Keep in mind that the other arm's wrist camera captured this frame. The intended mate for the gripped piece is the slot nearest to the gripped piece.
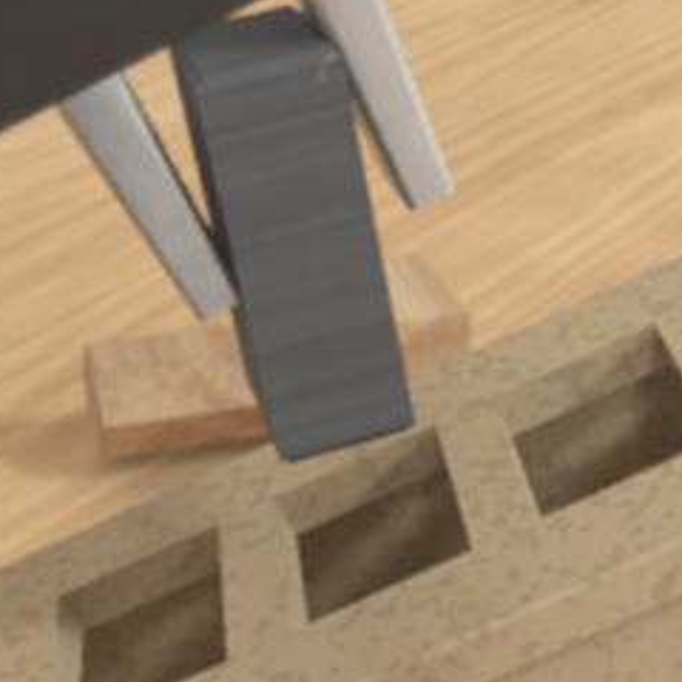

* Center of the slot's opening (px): (367, 522)
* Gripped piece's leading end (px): (329, 410)
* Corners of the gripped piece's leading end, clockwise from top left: (261, 390), (364, 362), (404, 431), (292, 463)
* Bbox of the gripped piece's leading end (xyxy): [261, 362, 404, 463]
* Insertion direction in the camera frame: [0.40, 0.82, 0.42]
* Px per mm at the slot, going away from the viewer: 6.2
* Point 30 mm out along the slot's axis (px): (205, 223)
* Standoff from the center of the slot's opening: 8.6 mm
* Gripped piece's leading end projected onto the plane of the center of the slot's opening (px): (372, 490)
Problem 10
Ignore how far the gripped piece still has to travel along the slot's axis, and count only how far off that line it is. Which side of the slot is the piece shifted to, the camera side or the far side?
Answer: The far side, 4.2 mm.
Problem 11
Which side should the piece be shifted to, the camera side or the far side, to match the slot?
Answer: The camera side, 4.2 mm.
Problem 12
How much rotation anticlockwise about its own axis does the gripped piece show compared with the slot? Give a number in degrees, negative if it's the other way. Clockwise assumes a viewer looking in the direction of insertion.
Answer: 7
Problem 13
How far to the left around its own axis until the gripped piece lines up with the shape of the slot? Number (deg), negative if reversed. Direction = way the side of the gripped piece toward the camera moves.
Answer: 7
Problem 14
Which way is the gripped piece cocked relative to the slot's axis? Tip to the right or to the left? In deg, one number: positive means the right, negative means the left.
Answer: -14
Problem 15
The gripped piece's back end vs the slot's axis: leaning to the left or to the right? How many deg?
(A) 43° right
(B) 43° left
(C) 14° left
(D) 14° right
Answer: D
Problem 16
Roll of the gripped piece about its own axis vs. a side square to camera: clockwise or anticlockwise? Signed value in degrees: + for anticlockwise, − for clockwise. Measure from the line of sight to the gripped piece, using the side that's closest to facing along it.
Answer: 7
